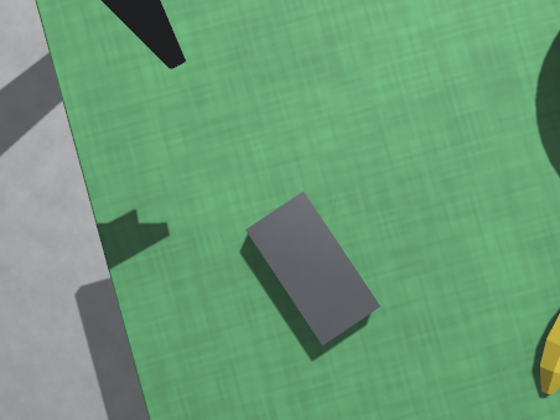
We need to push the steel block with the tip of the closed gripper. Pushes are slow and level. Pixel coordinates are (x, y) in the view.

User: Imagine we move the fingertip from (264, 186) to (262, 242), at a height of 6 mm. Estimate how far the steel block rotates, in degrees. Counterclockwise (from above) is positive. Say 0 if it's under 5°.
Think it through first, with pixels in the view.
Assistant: In the view, it goes mostly down.
The center of mass is at (312, 266).
The push's line passes left of the center of mass.
Pushing down, left of the center of mass, turns it counterclockwise.
Answer: 13
